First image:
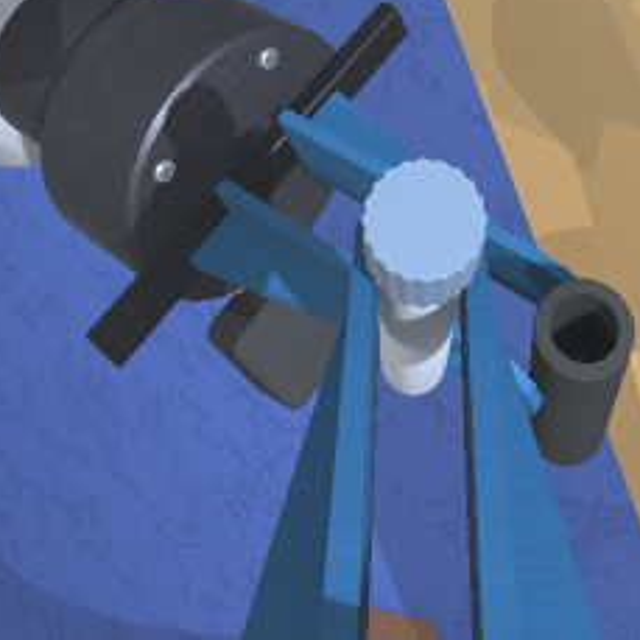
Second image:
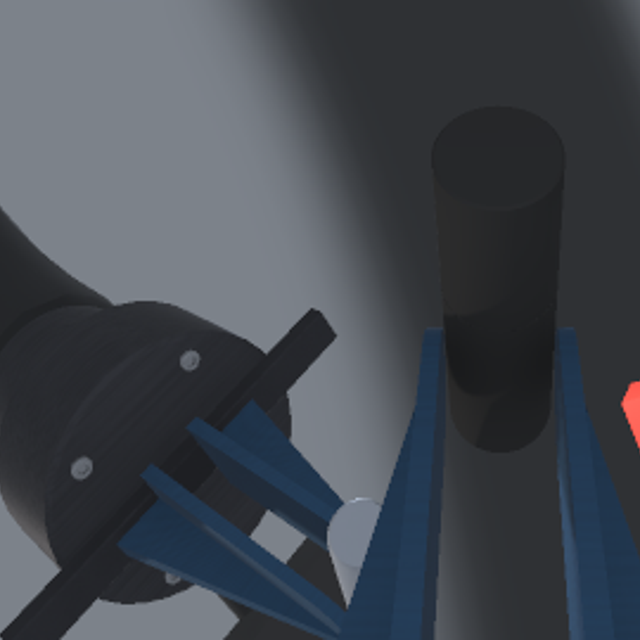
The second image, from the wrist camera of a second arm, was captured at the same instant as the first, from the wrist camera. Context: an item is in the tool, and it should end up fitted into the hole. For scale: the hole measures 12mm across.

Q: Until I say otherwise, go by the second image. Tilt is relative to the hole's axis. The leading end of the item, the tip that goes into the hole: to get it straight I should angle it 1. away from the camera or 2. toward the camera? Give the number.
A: 1
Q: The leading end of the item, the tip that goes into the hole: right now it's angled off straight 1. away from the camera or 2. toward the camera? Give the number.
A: 2
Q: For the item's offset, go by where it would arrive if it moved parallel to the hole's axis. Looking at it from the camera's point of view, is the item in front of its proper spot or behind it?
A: front
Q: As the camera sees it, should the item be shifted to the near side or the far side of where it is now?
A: the far side
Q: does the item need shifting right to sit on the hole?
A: yes
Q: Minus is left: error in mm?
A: -25 mm
